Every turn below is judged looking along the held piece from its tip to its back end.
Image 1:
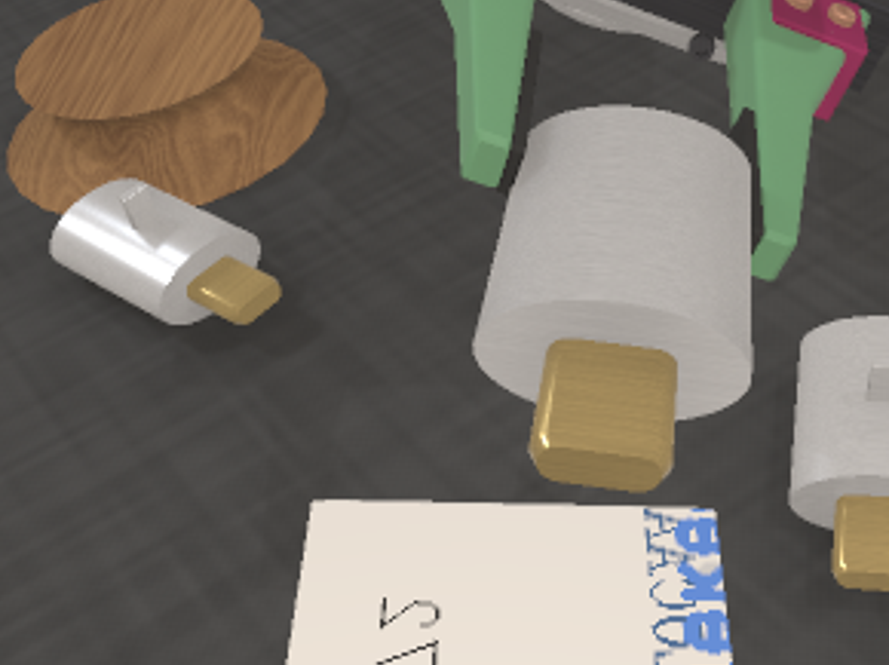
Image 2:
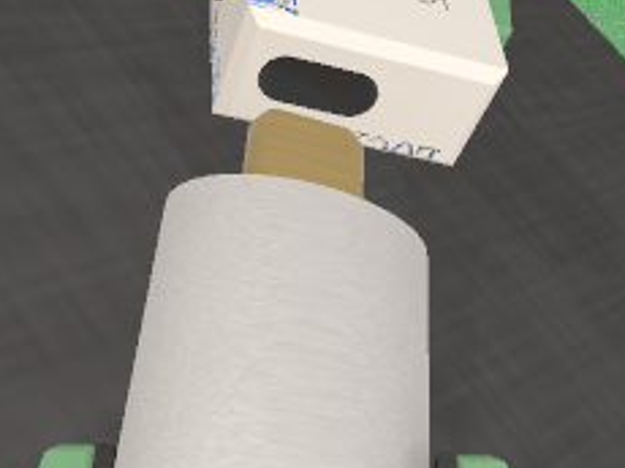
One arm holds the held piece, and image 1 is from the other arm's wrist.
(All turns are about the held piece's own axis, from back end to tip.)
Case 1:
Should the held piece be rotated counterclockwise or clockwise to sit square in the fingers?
clockwise
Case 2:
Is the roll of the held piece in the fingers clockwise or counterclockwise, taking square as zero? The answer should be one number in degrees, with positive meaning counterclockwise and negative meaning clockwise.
14.7
